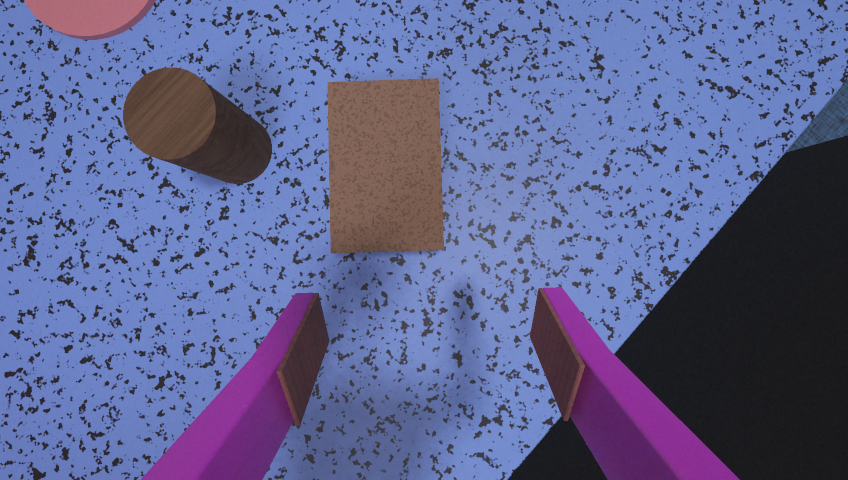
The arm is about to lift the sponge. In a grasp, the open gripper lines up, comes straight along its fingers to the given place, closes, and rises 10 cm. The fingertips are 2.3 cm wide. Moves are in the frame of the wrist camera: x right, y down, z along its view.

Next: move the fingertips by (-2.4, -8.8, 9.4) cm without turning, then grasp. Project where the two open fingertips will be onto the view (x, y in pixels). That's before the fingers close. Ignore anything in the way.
(333, 149) and (448, 146)

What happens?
It's held firmly, and lifts cleanly.

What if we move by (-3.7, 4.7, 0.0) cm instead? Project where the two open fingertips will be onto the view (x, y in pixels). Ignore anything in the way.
(223, 447) and (431, 443)

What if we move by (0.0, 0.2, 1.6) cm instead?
(336, 312) and (520, 308)

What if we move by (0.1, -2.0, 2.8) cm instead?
(345, 259) and (513, 255)

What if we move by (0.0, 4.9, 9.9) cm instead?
(370, 354) and (482, 352)
